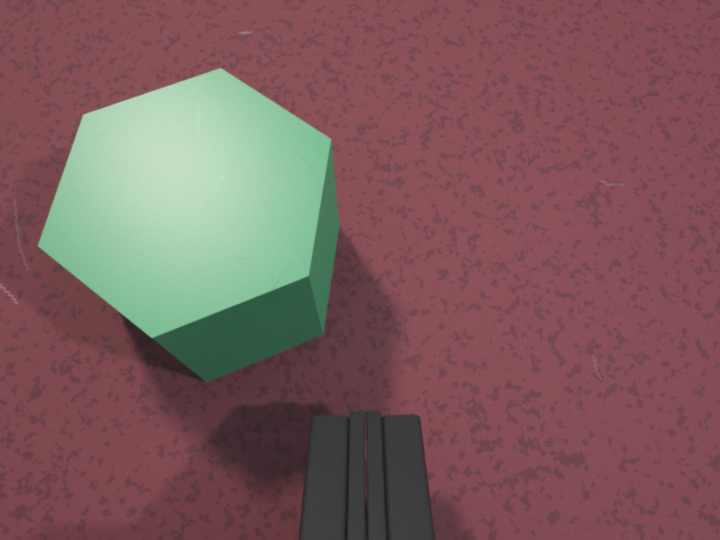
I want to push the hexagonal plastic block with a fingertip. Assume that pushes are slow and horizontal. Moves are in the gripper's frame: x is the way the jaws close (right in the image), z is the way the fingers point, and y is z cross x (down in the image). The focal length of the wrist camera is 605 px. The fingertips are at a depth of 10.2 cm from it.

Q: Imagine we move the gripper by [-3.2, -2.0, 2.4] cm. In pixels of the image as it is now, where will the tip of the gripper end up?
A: [192, 285]

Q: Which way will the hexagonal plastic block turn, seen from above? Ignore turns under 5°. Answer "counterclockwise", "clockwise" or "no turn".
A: clockwise
